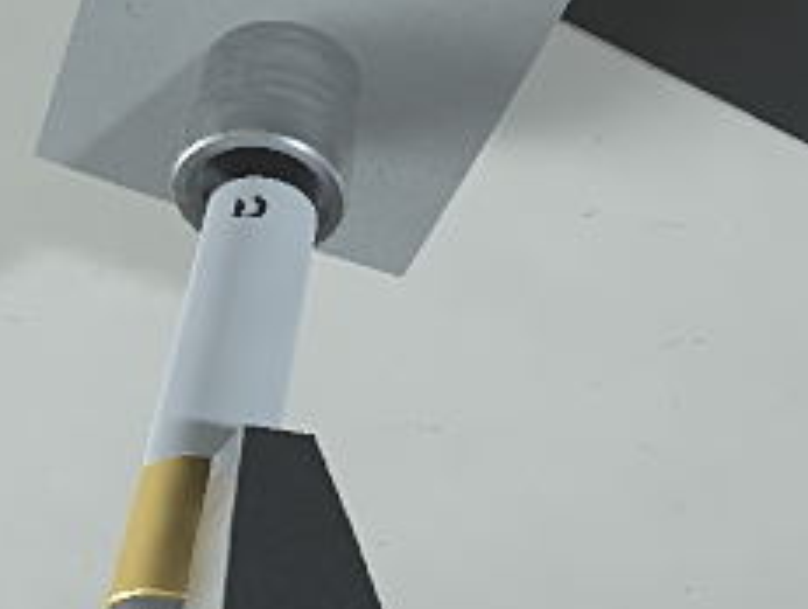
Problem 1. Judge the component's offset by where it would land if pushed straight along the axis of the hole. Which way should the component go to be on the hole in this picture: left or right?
left
